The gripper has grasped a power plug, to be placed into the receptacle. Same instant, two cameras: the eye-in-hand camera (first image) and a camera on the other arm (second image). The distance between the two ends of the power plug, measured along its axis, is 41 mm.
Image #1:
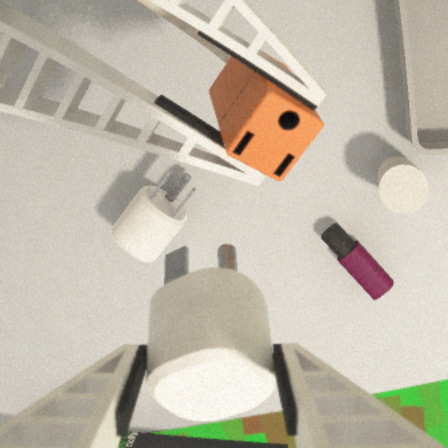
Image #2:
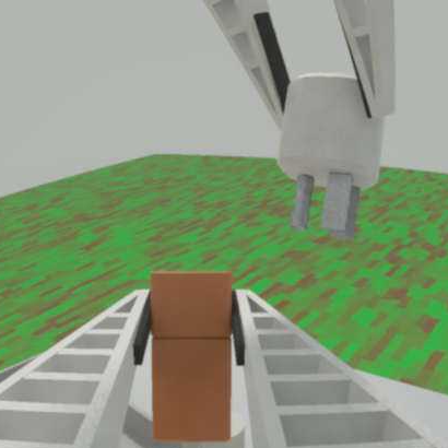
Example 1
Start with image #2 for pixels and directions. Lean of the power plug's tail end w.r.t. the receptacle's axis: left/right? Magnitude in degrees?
10° right
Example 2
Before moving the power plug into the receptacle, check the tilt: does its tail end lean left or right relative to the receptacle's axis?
right
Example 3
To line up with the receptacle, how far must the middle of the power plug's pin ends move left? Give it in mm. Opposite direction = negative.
33.5
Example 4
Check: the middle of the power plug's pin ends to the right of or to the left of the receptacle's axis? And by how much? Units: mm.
33.5 mm right
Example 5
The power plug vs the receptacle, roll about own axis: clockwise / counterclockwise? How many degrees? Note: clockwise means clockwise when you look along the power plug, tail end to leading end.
26° clockwise
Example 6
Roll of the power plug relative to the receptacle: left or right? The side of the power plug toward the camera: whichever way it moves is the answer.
left
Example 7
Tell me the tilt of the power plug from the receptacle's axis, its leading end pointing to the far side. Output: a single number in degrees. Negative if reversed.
-1
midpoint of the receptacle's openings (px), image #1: (275, 138)
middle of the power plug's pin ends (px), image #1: (207, 257)
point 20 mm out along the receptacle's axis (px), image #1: (292, 177)
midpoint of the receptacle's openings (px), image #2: (192, 271)
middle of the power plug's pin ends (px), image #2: (318, 232)
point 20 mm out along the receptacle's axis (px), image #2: (192, 196)
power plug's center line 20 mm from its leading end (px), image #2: (329, 160)
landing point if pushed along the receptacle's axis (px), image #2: (319, 272)
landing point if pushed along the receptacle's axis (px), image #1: (203, 234)
